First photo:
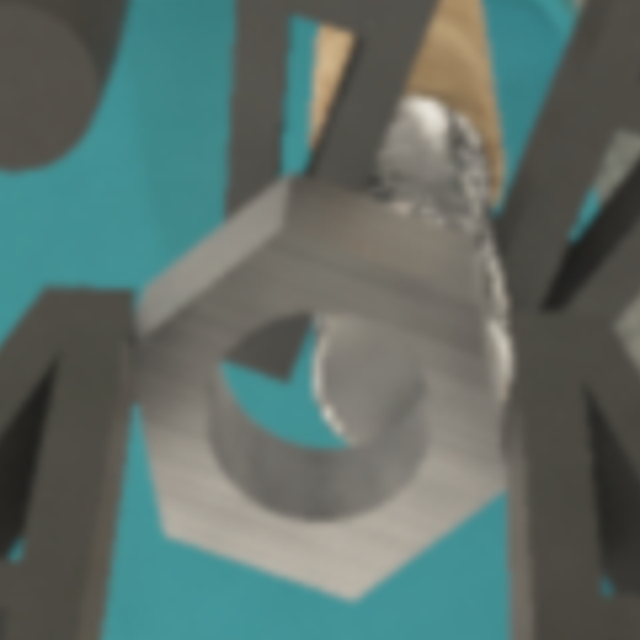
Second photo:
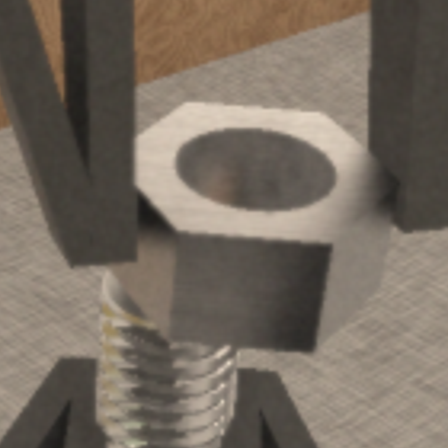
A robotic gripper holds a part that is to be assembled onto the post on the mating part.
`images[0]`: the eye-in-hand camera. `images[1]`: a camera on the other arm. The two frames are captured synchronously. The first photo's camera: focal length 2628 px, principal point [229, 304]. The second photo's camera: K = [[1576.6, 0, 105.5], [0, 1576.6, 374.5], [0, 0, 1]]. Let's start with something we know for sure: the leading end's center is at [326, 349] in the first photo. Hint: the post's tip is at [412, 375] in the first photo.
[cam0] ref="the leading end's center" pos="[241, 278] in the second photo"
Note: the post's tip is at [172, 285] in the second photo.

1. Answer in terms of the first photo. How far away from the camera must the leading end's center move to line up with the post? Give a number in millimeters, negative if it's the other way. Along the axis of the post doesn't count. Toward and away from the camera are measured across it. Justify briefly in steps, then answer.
The first photo: leading end at [326, 349], post at [412, 375]
The second photo: leading end at [241, 278], post at [172, 285]
Let g be the gap along the axis, d the offset away from the first photo's camera, and s the offset to the right in the first photo
s ≈ -5.0 mm
In the first photo it looks -1.6 mm out along the axis: 0.38 g + 0.92 d + 0.04 s = -1.6
In the second photo it looks 0.9 mm out along the axis: 0.82 g + 0.54 d - 0.19 s = 0.9
Solving: g = 1.3 mm, d = -2.1 mm
Answer: 2.1
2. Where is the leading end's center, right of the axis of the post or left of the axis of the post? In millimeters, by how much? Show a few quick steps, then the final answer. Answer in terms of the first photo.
Leading end at [326, 349], post at [412, 375]
Gap along the axis ≈ 1.3 mm
Pushed straight on, it lands at [326, 341]
Its miss has a component of 85.8 px left
Scale that way ≈ 17.13 px/mm
Offset = 85.8 / 17.13 = 5.0 mm
Answer: 5.0 mm left
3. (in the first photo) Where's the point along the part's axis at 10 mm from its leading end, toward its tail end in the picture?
[318, 417]
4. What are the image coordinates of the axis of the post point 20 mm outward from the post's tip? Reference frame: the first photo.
[416, 522]
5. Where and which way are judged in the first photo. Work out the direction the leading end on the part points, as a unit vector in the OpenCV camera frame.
[0.08, -0.35, 0.93]
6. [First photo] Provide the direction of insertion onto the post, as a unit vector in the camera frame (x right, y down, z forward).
[0.05, -0.35, 0.93]
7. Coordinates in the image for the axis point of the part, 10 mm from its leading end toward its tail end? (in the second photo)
[255, 170]
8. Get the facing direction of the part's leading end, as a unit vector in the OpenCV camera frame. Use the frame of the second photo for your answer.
[-0.05, 0.78, 0.62]
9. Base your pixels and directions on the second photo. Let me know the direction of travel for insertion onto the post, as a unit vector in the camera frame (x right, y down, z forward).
[-0.03, 0.78, 0.62]
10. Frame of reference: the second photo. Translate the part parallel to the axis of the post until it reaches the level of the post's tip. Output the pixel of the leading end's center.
[239, 291]
